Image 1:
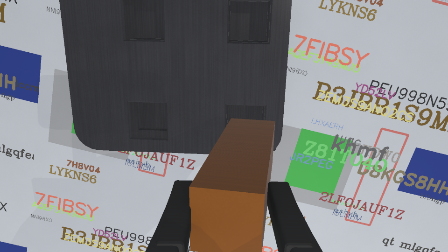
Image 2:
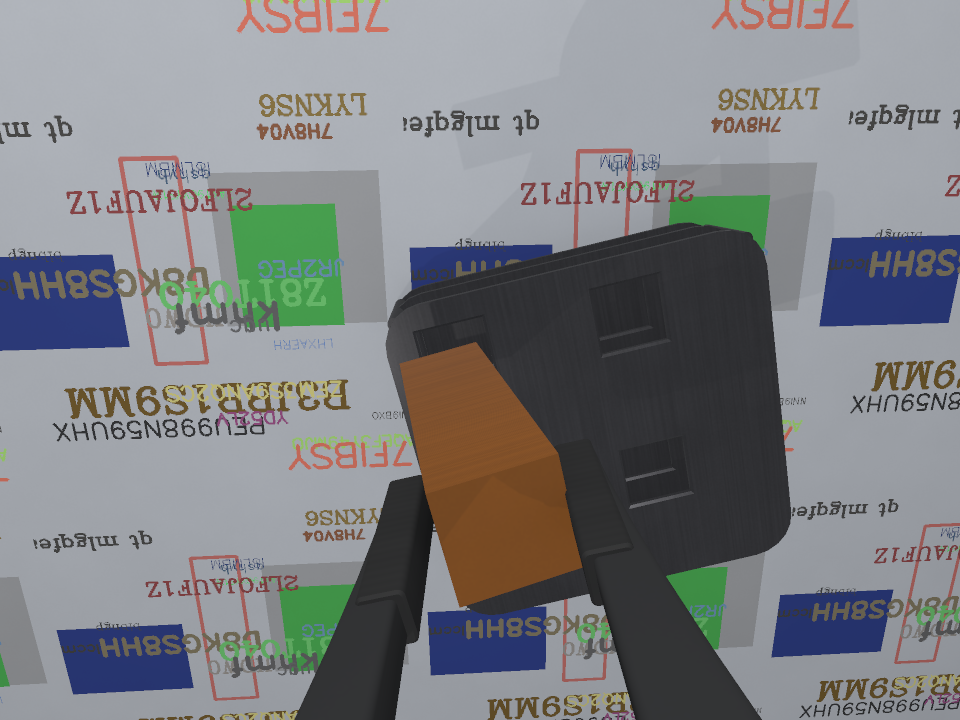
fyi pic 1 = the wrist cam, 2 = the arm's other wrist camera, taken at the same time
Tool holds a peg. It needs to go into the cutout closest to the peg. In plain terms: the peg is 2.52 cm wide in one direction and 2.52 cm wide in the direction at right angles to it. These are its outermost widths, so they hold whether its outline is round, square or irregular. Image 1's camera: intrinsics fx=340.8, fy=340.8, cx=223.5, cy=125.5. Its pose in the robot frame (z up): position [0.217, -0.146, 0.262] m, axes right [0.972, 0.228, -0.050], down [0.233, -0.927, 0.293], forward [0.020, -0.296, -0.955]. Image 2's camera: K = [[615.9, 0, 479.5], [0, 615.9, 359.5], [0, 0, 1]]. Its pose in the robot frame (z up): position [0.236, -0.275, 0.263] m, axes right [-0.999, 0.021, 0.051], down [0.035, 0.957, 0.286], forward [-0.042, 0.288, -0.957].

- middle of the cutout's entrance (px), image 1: (245, 124)
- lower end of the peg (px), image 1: (252, 140)
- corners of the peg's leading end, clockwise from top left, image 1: (231, 118), (275, 121), (272, 162), (230, 158)
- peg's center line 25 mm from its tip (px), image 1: (247, 155)
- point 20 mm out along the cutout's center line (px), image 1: (245, 133)
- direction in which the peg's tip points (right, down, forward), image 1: [0.18, -0.28, 0.94]
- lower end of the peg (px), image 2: (447, 388)
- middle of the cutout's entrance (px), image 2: (457, 357)
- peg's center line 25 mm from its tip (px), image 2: (458, 415)
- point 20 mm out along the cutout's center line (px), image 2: (458, 373)
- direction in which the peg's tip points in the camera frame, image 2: [-0.18, -0.26, 0.95]
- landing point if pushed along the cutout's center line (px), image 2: (447, 359)
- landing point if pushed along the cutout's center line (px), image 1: (250, 124)

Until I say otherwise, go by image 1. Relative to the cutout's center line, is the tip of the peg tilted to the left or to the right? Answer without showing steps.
right

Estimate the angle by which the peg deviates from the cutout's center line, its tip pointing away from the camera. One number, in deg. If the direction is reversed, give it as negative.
1

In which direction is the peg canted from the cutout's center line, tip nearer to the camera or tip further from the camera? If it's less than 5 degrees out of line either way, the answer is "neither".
neither

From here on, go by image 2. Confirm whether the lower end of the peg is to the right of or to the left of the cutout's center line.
left

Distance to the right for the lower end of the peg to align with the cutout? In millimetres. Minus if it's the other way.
3.6
